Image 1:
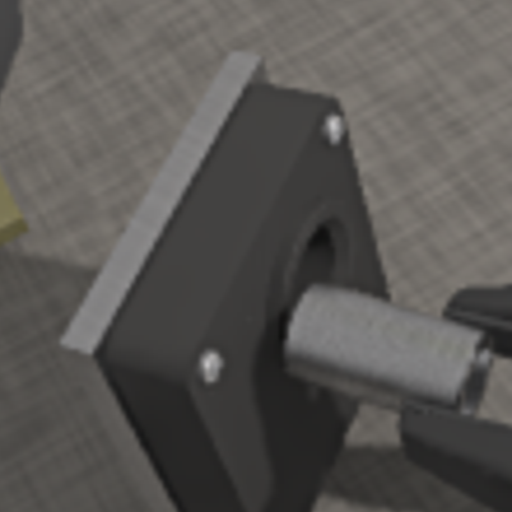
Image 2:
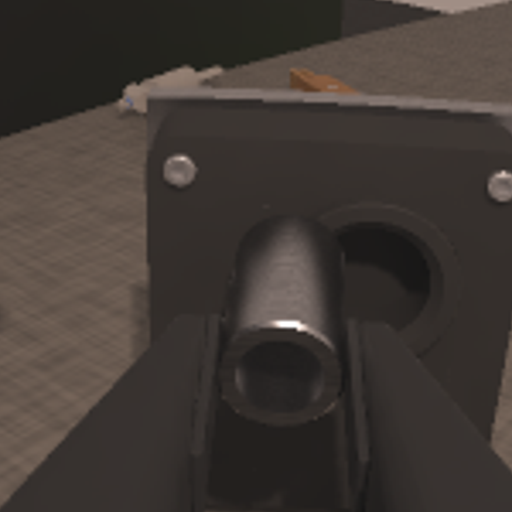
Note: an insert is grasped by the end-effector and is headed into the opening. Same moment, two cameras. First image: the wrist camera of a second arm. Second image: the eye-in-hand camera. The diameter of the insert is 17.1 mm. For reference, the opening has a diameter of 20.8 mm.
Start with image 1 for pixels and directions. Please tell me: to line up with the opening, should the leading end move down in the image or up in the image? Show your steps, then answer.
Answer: Leading end at (308, 329), opening at (320, 286)
Gap along the axis ≈ 4.7 mm
Pushed straight in, it lands at (282, 323)
Its miss has a component of 45.3 px down in the image
Scale that way ≈ 5.81 px/mm
Offset = 45.3 / 5.81 = 7.8 mm
Final answer: Up
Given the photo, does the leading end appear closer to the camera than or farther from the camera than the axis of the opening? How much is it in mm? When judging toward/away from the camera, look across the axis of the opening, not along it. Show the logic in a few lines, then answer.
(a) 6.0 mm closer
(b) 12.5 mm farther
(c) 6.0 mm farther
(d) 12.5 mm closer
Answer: Image 1: leading end at (308, 329), opening at (320, 286)
Image 2: leading end at (290, 263), opening at (368, 290)
Let g be the gap along the axis, d the offset away from image 1's camera, and s the offset downward in image 1
s ≈ 7.8 mm
In image 1 it looks -0.3 mm out along the axis: 0.93 g + 0.37 d - 0.01 s = -0.3
In image 2 it looks -5.9 mm out along the axis: 0.47 g + 0.83 d + 0.29 s = -5.9
Solving: g = 4.7 mm, d = -12.5 mm
Final answer: d
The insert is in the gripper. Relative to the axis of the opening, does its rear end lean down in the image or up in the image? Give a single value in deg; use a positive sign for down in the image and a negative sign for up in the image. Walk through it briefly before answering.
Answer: Leading end at (308, 329)
30 mm back along its center line: (475, 382)
If it were straight, that would be at (476, 371)
The difference has a component of 10.9 px down in the image
At about 6.17 px/mm, that's 10.9 / 6.17 = 1.8 mm
Its rear end leans asin(1.8 / 30) = 3° that way, so its leading end points up in the image
Final answer: 3
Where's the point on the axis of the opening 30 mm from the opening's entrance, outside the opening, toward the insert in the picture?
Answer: (481, 324)
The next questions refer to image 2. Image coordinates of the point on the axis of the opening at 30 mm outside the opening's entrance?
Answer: (382, 393)
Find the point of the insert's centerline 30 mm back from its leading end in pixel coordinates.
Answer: (280, 376)
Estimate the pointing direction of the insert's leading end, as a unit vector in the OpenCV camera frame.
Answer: [0.01, -0.58, 0.82]
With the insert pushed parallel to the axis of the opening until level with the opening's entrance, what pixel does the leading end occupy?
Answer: (290, 250)
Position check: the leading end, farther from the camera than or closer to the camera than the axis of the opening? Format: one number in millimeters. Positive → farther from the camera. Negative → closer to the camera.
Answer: -8.2
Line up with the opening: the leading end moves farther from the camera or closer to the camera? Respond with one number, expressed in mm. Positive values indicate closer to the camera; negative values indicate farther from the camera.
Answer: -8.2
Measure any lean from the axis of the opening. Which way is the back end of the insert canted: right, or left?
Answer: It's canted left.
